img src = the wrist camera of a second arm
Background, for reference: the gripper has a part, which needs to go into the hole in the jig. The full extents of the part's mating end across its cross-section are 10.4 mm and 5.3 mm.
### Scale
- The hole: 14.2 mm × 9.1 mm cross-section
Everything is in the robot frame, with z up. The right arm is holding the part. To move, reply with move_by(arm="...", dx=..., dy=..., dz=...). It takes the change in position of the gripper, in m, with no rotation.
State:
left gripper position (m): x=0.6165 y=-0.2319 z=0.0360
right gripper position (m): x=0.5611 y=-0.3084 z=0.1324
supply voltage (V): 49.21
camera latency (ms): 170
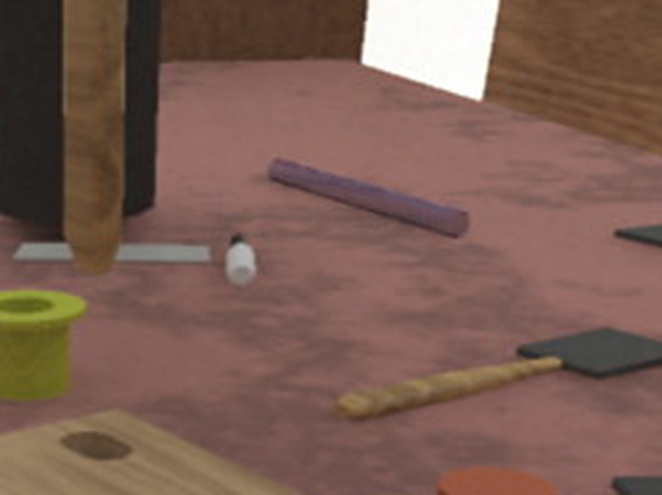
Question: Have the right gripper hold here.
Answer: move_by(arm="right", dx=0.0000, dy=0.0000, dz=0.0000)
